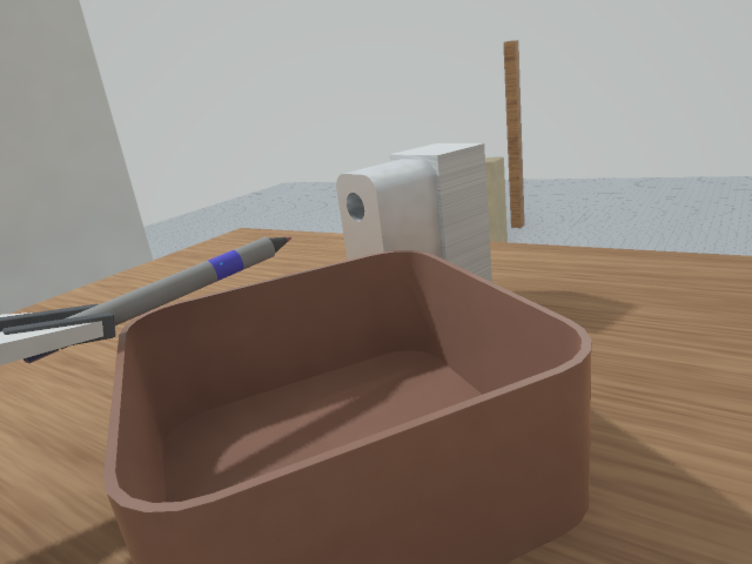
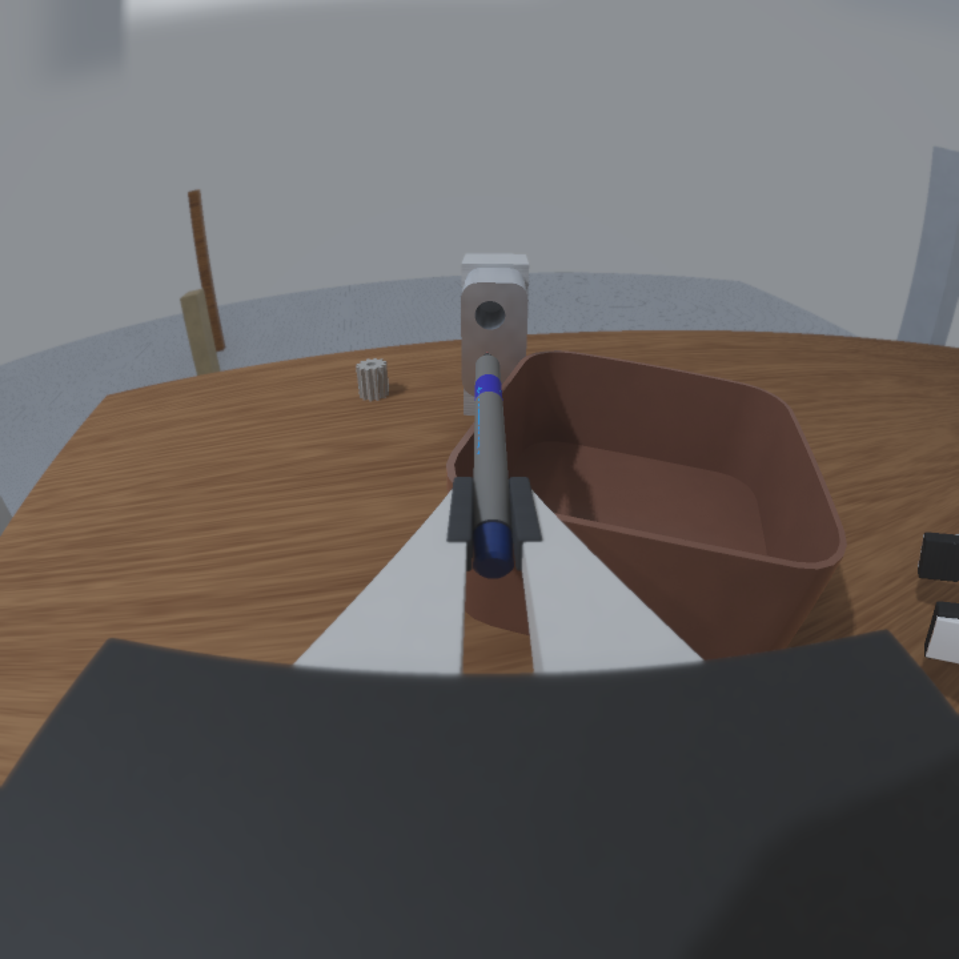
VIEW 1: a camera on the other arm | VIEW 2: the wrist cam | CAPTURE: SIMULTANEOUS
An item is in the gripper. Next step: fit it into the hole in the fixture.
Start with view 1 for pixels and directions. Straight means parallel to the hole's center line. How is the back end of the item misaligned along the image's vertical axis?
Tilted down

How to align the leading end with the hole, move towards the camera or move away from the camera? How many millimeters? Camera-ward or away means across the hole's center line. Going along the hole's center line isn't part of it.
2 mm towards

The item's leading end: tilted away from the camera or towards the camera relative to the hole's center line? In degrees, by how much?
1 deg away
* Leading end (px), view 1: x=291, y=237
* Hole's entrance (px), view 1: x=355, y=207
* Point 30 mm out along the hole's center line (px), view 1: x=303, y=222
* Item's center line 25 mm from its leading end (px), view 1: x=242, y=258
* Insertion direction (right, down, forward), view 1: [0.76, -0.31, 0.57]
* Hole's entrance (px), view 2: x=490, y=315
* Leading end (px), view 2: x=487, y=352
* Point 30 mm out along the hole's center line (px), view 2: x=488, y=335
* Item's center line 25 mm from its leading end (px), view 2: x=488, y=382
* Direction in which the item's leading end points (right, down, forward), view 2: [0.00, -0.64, 0.77]
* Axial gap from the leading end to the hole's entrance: 37 mm
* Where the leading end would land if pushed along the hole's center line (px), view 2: x=489, y=325
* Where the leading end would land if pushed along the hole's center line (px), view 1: x=356, y=217
